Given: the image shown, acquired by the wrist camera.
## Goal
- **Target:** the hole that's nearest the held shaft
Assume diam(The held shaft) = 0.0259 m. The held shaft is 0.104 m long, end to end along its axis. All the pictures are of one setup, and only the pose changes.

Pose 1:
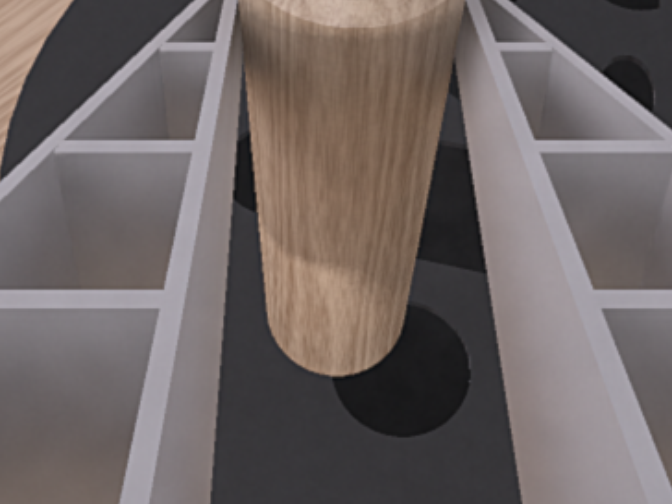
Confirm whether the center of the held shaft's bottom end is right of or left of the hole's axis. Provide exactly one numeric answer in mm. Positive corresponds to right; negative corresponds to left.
-12
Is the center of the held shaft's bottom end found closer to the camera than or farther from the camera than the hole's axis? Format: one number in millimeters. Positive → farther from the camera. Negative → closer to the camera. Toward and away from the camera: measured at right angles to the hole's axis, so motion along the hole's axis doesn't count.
0
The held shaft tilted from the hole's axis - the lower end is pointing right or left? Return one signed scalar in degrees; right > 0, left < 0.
-4.2
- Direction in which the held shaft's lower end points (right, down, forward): [0.00, 0.63, 0.77]

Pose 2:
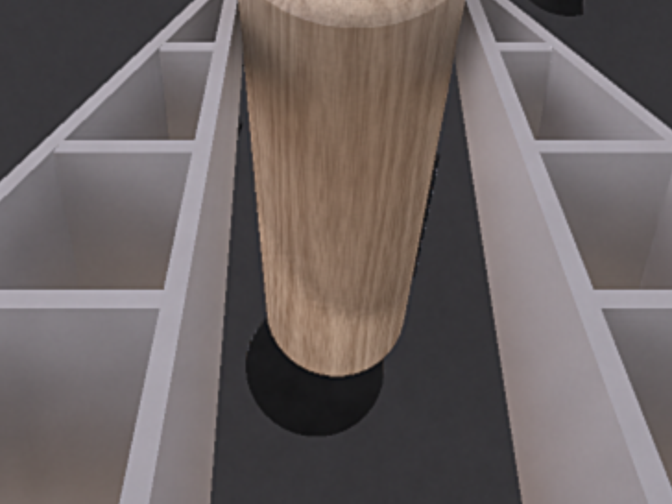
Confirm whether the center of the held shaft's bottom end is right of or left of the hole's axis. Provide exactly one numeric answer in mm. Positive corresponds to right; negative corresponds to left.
+2
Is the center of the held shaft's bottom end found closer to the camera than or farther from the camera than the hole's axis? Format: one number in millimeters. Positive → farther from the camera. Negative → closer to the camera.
+1
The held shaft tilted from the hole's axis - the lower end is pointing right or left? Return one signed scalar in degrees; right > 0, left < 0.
+3.2
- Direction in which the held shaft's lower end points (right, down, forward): [0.00, 0.63, 0.77]

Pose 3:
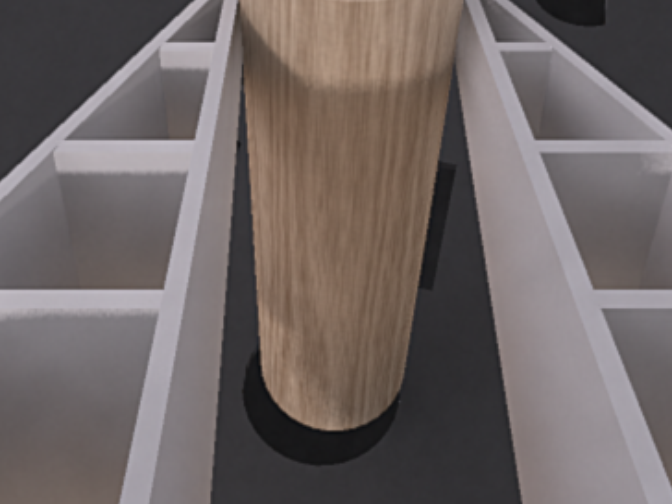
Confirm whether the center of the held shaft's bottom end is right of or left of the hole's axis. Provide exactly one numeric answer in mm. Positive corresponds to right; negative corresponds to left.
+2
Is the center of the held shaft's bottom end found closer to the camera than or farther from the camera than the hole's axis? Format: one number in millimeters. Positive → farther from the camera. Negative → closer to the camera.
+1
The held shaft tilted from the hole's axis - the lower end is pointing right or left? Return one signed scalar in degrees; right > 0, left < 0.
-0.5
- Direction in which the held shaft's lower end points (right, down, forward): [-0.01, 0.72, 0.69]

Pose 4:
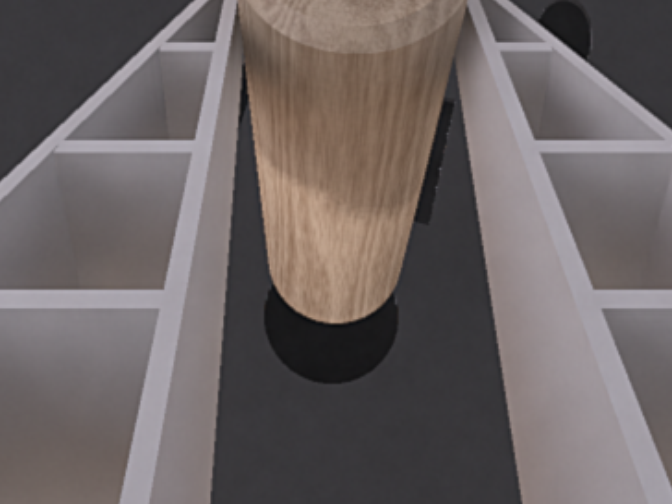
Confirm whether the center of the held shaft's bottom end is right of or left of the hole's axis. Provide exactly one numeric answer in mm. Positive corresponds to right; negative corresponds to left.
0
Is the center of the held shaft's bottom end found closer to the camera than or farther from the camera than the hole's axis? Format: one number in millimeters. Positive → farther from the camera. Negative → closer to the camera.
+4
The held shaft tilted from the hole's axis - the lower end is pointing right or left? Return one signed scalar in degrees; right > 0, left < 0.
0.0
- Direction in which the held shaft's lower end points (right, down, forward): [0.00, 0.54, 0.84]

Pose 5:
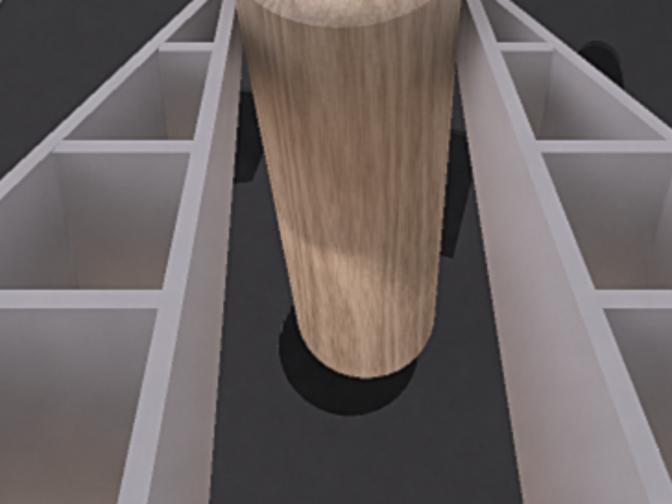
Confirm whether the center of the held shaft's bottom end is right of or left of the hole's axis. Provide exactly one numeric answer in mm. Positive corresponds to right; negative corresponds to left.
+3
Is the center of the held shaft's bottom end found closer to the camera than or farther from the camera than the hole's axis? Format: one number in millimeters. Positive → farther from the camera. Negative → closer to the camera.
-2
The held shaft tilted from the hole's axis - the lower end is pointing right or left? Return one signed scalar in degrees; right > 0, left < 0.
+2.7
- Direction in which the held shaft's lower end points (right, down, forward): [0.07, 0.64, 0.77]

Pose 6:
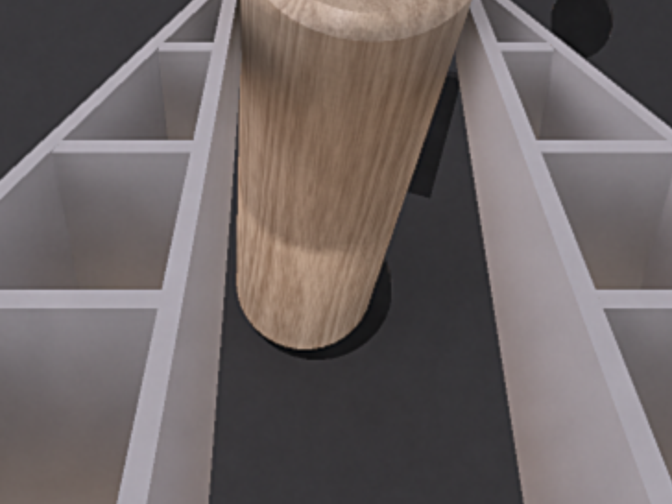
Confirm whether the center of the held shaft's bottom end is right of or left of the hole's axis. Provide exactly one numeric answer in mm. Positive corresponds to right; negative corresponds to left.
-3
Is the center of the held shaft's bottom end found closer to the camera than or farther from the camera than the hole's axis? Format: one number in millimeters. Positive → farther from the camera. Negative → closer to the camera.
0
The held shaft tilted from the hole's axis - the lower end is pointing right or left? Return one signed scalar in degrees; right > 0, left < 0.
-4.0
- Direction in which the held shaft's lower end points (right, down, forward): [-0.07, 0.58, 0.81]

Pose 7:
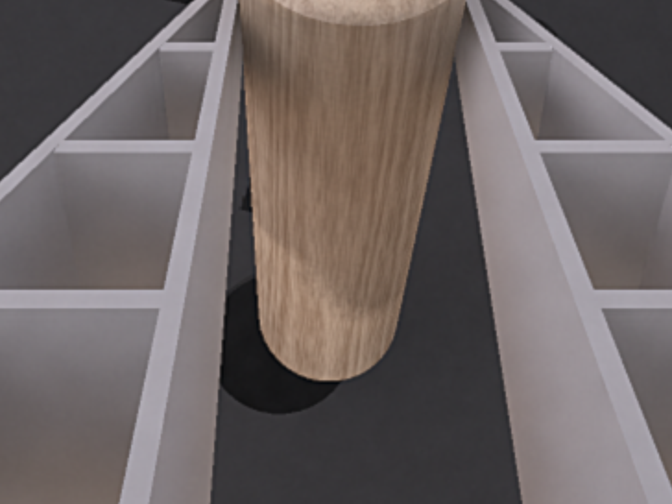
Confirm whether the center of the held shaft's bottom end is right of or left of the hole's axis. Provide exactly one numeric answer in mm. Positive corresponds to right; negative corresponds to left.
+9
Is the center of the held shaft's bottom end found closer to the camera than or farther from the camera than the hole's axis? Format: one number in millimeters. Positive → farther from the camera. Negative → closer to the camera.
0
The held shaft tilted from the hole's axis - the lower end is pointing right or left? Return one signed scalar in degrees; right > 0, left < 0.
-0.5
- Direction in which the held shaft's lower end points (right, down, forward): [-0.02, 0.64, 0.77]

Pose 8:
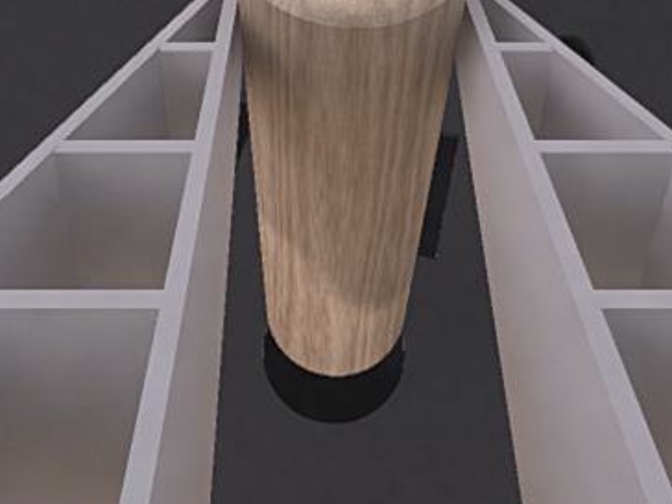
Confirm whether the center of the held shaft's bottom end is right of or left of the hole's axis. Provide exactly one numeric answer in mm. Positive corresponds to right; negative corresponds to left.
0
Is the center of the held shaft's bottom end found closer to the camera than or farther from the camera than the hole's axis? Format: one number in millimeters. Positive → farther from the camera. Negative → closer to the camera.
0
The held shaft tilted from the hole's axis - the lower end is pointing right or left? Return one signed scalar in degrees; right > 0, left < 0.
0.0
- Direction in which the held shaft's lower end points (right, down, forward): [0.00, 0.63, 0.77]
